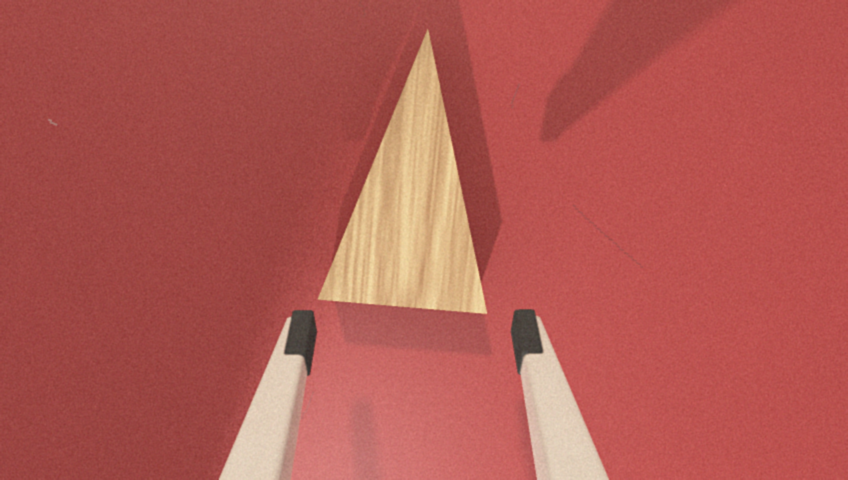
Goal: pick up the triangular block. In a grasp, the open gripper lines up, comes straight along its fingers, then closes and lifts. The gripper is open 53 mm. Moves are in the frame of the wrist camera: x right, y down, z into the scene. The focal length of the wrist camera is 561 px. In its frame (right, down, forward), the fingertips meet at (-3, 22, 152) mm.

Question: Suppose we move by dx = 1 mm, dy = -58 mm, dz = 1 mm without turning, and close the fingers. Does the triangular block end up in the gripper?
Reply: No.

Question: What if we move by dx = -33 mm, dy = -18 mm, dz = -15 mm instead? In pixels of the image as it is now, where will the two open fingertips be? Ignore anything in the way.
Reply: (166, 257) and (385, 256)

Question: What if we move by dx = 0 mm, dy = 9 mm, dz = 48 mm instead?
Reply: (341, 325) and (490, 324)

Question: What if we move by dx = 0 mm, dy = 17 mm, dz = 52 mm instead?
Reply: (343, 346) and (489, 345)

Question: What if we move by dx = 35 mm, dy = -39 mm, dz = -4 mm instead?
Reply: (447, 173) and (648, 174)

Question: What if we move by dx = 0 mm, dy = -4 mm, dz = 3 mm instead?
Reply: (317, 304) and (510, 303)

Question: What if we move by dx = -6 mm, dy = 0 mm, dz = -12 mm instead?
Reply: (283, 327) and (496, 326)

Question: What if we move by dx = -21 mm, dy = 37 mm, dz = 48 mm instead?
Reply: (282, 404) and (431, 403)
